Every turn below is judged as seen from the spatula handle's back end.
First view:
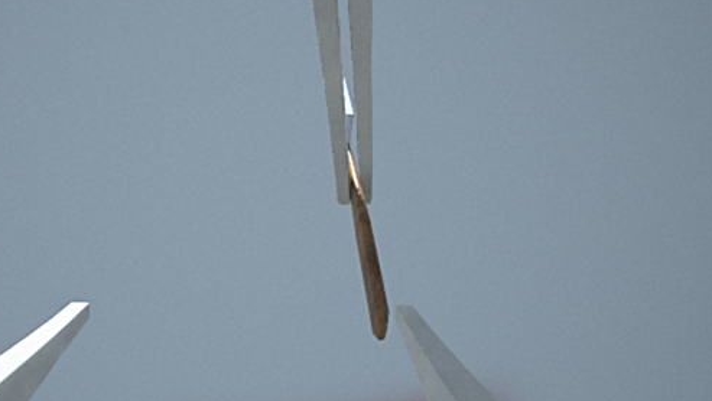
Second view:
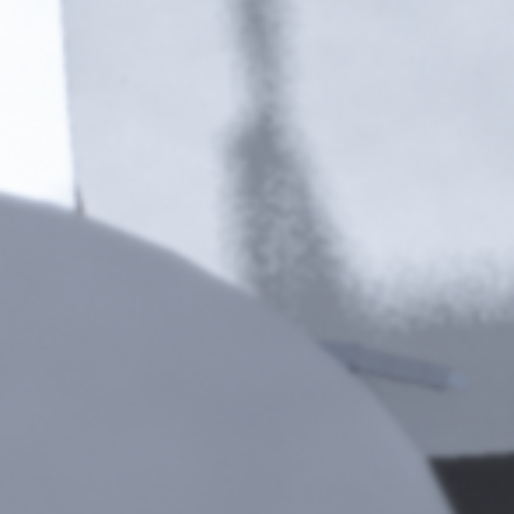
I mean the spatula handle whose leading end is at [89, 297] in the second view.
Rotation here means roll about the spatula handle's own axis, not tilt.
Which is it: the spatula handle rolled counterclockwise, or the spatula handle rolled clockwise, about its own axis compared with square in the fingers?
Counterclockwise
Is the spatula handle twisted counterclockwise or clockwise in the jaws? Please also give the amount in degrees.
Counterclockwise, 9 degrees
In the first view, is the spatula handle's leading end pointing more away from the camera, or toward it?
Toward
